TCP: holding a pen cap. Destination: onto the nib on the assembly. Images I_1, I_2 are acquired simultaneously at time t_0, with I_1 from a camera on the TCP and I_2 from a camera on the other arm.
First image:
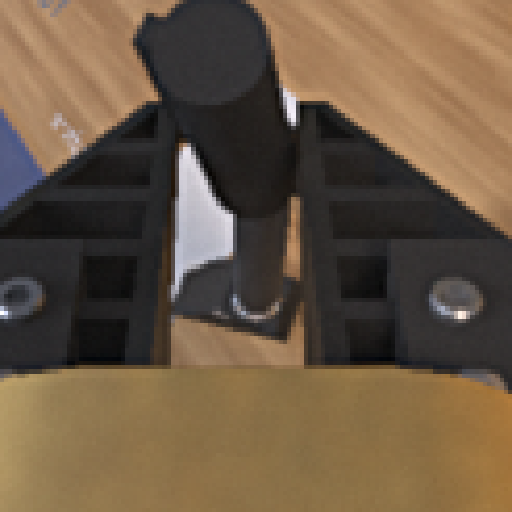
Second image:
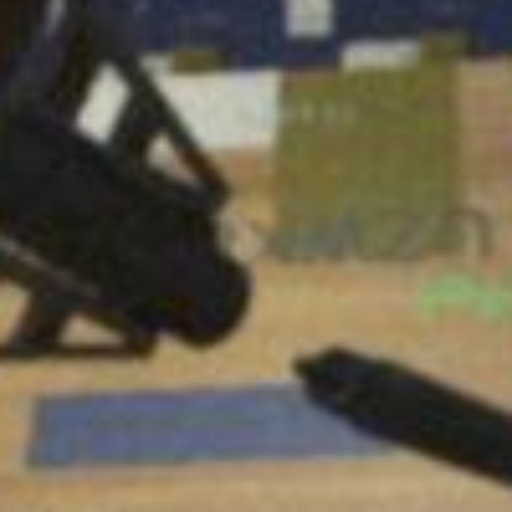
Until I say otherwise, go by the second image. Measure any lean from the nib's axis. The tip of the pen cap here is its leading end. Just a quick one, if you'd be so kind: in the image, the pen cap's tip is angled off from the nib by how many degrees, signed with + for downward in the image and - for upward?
+7°

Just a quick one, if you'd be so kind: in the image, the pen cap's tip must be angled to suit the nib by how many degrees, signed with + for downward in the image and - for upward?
-7°

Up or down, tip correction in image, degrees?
Up 7°

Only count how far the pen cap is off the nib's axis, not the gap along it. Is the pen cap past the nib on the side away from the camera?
Yes

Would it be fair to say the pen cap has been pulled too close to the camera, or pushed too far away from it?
pushed

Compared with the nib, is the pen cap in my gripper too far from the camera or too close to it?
It's too far from the camera.

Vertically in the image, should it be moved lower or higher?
Lower

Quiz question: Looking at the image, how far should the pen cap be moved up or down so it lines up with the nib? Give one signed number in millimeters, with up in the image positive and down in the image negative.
-2.8 mm

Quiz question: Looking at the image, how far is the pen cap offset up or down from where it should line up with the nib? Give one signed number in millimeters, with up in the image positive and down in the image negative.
+2.8 mm
